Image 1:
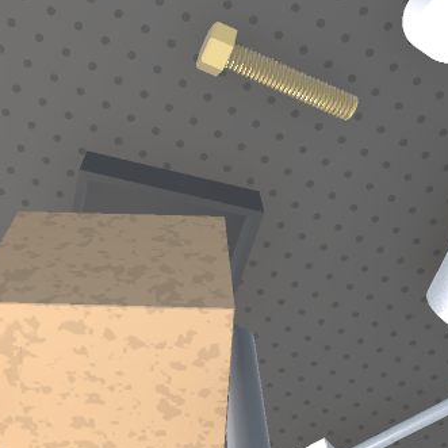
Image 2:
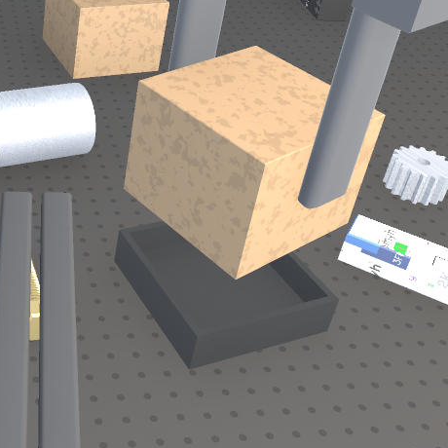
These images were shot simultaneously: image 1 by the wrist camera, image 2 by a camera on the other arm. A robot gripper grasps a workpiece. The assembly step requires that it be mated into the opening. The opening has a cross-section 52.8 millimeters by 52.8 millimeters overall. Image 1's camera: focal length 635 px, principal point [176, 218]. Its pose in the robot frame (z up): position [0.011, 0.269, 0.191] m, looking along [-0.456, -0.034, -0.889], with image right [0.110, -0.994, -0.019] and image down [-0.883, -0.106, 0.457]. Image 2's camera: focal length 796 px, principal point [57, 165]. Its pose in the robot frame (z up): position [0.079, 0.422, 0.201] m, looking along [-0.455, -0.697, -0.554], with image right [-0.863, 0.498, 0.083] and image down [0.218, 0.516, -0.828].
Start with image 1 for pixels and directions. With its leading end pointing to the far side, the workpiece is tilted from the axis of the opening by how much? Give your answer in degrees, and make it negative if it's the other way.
1
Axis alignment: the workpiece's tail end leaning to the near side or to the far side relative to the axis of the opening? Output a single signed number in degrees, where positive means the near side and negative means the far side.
1
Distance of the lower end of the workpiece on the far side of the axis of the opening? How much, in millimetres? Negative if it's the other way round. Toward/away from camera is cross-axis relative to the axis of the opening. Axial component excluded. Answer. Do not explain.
-10.6
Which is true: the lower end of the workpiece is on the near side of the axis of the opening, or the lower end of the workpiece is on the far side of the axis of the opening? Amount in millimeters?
10.6 mm to the near side
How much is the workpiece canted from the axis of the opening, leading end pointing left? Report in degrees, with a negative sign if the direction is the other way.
0
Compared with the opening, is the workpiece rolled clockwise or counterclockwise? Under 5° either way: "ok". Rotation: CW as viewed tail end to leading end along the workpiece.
counterclockwise
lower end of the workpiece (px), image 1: [123, 300]
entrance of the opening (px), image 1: [151, 269]
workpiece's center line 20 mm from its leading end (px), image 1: [115, 346]
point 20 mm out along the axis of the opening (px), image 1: [148, 305]
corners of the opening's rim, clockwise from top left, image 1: [86, 179], [253, 217], [208, 348], [59, 317]
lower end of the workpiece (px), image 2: [233, 206]
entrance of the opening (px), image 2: [224, 263]
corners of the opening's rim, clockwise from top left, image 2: [128, 232], [245, 209], [328, 296], [200, 329]
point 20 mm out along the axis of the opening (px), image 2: [236, 220]
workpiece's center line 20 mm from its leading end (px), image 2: [246, 155]
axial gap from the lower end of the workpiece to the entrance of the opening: 34.1 mm
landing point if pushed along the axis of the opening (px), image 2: [214, 283]
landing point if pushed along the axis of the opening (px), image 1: [133, 238]
